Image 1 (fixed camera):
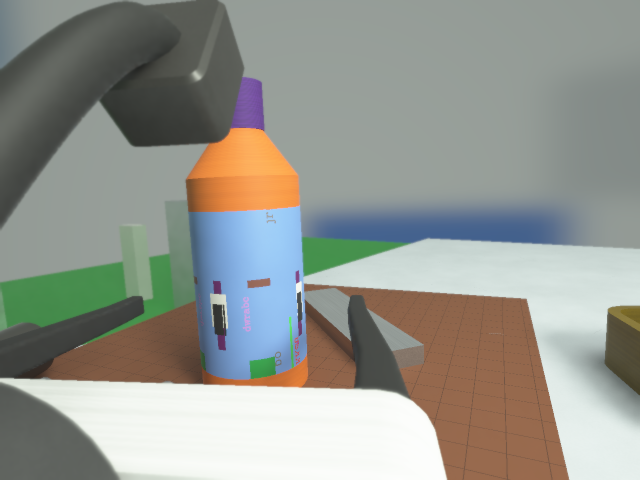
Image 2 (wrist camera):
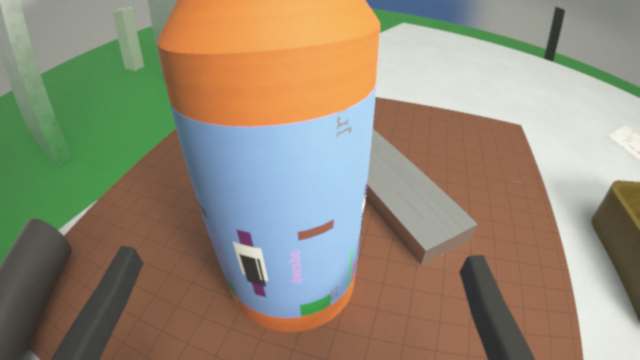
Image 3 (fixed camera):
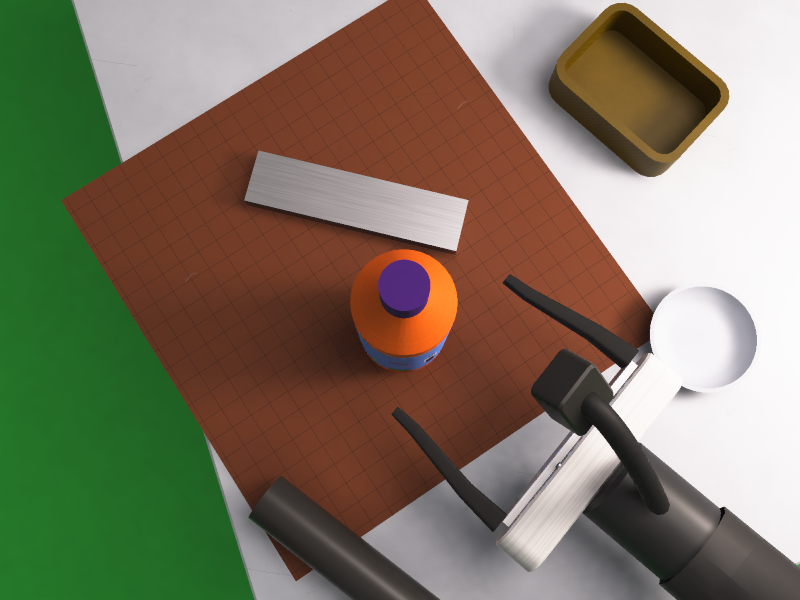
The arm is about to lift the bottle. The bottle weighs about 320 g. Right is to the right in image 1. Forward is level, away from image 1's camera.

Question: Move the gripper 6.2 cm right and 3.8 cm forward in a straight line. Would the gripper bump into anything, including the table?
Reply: Yes
